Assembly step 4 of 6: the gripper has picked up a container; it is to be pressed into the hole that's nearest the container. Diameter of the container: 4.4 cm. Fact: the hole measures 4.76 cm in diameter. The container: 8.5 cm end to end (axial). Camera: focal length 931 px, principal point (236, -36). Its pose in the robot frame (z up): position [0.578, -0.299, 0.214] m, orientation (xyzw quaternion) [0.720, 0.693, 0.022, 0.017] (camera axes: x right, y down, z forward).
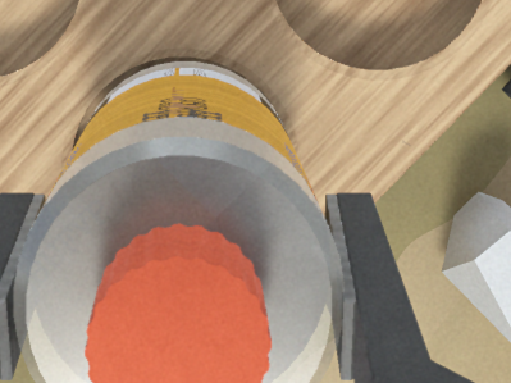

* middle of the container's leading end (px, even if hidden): (185, 164)
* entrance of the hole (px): (181, 166)
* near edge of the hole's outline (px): (200, 59)
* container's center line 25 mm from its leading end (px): (183, 200)
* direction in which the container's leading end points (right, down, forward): [-0.05, -0.04, 1.00]
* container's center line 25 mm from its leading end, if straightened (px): (178, 201)
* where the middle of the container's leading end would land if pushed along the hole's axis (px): (186, 157)
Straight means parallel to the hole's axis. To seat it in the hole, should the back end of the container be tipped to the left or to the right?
left
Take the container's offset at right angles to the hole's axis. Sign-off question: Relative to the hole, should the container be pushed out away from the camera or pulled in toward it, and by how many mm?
Out away from the camera, 2.3 mm
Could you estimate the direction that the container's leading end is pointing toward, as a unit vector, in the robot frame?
[0.01, -0.04, -1.00]
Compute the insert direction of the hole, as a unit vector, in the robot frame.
[0.00, 0.00, -1.00]
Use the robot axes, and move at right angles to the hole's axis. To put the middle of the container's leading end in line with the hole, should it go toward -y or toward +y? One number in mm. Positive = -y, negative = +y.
1.3
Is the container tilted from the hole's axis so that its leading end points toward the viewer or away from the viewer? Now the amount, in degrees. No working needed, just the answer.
1.1 degrees away
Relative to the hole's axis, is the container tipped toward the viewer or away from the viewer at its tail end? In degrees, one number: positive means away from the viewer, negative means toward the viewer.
-1.1
